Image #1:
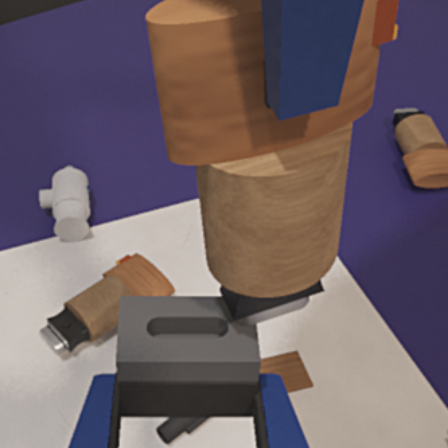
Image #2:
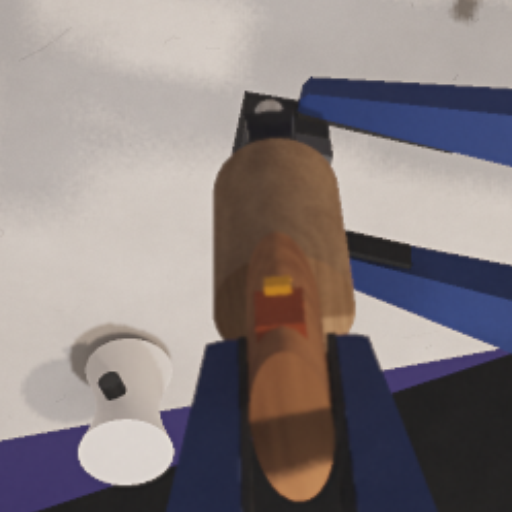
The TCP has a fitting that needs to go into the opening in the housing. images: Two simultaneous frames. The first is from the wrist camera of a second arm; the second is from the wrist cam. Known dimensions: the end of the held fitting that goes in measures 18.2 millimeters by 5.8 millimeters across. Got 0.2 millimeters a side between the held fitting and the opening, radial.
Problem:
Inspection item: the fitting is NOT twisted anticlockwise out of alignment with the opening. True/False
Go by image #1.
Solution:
False

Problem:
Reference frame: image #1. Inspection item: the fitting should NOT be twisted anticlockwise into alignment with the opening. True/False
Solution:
True

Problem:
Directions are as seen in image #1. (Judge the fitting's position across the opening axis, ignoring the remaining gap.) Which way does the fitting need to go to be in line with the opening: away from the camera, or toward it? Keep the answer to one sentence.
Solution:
It needs to go toward the camera.

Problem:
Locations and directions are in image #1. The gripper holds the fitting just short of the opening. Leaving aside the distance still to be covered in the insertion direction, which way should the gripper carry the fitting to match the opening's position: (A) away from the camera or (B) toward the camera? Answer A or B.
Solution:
B

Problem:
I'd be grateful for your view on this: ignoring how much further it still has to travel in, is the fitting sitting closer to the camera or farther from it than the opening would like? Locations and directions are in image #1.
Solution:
farther

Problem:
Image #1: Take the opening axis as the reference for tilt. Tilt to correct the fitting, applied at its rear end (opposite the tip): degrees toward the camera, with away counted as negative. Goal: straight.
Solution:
-3.2°

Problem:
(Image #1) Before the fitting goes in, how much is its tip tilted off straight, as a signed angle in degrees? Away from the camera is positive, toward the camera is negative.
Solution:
+3.2°

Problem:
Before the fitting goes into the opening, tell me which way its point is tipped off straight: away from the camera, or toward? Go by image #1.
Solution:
Away

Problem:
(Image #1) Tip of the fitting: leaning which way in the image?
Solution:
Right

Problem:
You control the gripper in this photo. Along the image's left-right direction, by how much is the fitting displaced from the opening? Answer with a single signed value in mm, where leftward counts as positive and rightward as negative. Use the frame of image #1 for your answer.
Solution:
-18 mm

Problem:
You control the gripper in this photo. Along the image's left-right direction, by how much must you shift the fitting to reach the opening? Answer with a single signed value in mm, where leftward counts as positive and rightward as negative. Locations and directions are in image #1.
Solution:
+18 mm

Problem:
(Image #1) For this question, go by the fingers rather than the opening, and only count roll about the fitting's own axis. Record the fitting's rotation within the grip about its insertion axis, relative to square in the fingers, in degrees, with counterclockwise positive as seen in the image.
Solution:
+3.3°

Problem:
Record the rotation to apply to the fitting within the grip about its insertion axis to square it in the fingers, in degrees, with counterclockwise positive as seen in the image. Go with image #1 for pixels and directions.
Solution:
-3.3°
